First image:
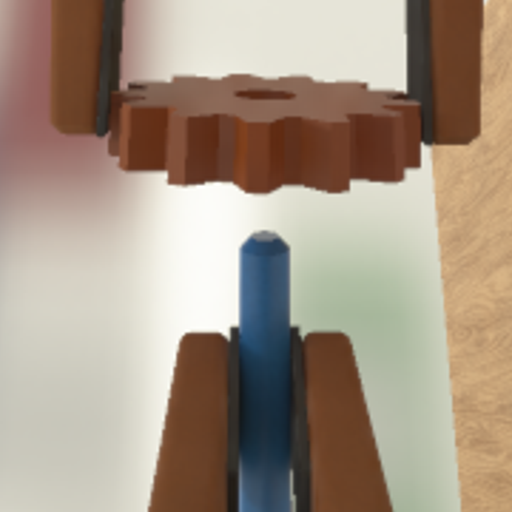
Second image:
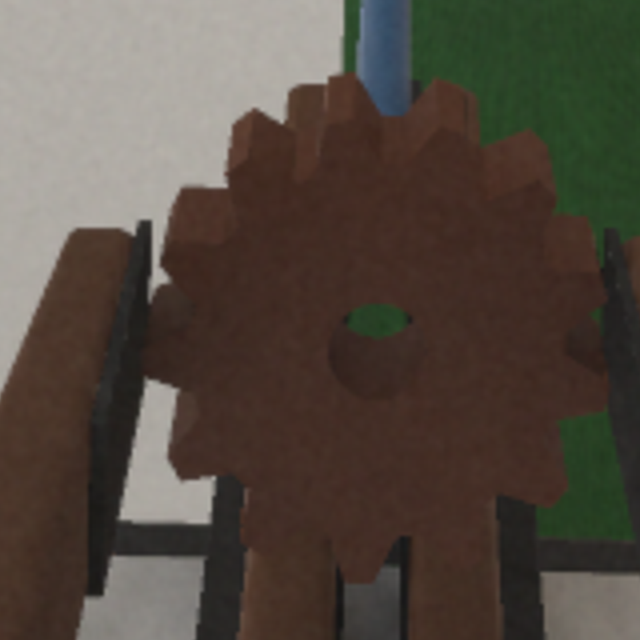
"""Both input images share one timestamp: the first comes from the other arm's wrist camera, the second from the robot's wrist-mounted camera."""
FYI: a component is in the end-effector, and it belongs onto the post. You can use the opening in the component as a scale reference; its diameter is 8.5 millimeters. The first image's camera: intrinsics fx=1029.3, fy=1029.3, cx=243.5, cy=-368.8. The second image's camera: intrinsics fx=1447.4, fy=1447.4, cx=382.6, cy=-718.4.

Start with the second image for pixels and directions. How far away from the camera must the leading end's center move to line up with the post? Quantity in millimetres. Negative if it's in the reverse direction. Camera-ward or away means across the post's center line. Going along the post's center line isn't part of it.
3.9
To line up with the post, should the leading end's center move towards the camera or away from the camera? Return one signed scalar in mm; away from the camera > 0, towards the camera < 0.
3.9
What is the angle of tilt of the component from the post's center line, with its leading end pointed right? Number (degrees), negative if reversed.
-1
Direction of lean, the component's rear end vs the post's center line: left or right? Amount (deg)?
Right, 1°
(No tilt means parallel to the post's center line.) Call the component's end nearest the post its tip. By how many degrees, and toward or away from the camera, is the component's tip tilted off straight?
2 degrees, away from the camera.
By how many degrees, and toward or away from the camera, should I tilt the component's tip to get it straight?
2 degrees, toward the camera.
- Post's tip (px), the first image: x=264, y=235
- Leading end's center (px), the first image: x=264, y=155
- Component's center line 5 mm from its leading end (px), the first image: x=264, y=113
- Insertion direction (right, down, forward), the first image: [0.00, 0.97, -0.24]
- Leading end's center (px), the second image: x=377, y=291
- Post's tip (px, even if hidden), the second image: x=377, y=265
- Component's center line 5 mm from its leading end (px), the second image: x=377, y=332
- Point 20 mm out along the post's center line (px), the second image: x=372, y=442
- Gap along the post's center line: 8.2 mm
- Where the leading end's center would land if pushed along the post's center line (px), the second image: x=379, y=227
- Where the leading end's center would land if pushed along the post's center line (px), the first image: x=264, y=225
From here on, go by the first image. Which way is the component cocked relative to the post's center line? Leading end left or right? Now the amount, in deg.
Left, 1°
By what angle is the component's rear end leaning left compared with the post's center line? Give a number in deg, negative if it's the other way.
-1
